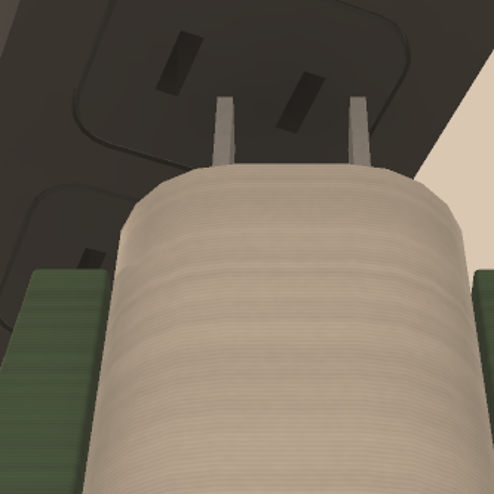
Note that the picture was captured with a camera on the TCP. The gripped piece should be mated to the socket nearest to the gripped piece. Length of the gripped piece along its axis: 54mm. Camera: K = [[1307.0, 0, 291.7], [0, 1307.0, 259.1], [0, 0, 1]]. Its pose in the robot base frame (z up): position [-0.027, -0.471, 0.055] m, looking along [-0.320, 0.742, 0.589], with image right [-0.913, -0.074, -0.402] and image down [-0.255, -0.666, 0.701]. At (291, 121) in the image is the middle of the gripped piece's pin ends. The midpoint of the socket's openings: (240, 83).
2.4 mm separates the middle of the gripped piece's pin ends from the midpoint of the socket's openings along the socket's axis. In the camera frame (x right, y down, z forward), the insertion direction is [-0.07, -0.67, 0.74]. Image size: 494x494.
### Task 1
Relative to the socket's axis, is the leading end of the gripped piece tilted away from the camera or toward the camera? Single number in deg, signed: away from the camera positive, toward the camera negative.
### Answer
0

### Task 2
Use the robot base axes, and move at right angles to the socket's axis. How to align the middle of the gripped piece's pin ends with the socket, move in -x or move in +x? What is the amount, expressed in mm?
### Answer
+x, 5.6 mm

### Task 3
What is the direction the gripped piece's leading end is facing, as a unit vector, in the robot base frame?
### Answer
[-0.06, 1.00, -0.04]

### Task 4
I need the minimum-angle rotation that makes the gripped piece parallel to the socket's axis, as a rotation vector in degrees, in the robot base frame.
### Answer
[2, 0, -4]

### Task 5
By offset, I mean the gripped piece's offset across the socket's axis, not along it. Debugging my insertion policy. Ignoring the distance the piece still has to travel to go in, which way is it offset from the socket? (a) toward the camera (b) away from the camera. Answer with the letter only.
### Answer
b

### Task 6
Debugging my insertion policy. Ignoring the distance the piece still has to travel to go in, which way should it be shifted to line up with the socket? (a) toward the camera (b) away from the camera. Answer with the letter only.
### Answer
a

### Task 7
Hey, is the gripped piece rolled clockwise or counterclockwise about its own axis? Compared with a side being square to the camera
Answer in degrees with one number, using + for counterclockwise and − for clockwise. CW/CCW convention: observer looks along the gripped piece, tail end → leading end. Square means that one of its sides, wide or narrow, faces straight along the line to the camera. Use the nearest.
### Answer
0

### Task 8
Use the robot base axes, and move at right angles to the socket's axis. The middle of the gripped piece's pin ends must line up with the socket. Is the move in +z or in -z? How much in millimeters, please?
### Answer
-z, 0.8 mm

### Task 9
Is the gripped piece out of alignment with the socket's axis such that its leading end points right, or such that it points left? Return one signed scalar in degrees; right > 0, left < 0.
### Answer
4

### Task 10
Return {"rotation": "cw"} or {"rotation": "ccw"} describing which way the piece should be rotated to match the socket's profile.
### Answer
{"rotation": "cw"}

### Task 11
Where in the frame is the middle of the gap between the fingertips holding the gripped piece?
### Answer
(291, 311)

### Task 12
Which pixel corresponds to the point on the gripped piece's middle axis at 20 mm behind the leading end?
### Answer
(291, 260)

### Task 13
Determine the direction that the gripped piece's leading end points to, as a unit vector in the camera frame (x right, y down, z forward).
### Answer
[0.00, -0.67, 0.74]

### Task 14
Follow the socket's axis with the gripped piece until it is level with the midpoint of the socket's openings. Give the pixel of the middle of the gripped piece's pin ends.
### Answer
(289, 107)
